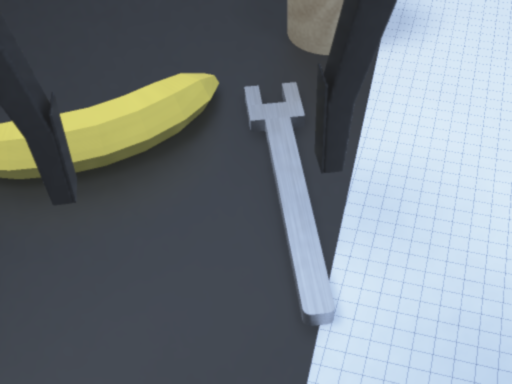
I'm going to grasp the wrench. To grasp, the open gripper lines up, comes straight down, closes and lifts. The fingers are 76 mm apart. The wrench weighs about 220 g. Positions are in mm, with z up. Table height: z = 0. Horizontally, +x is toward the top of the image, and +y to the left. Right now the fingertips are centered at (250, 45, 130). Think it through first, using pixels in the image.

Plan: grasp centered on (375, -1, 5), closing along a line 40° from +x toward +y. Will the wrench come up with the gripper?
Open fingertips: (268, 152) and (362, 224)
Their height above the table: 5 mm
Way in: a finger hits the wrench at (270, 146).
Answer: No.
